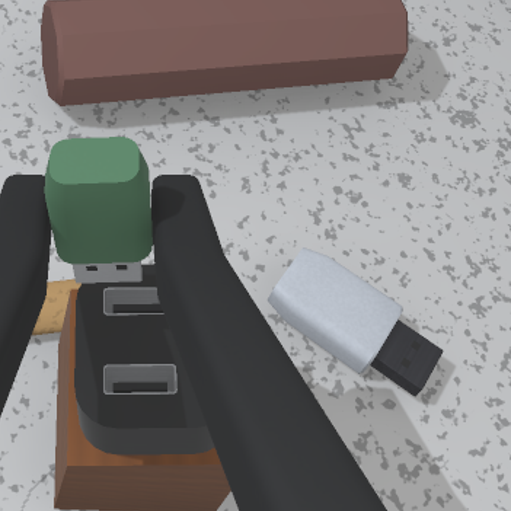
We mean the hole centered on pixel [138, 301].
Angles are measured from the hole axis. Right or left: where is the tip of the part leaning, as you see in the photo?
right

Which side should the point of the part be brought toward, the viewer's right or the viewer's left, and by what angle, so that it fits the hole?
The viewer's left, 2.0°

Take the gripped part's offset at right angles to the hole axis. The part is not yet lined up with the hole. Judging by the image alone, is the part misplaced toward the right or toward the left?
Toward the left

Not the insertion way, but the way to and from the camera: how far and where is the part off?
2.1 mm too far from the camera
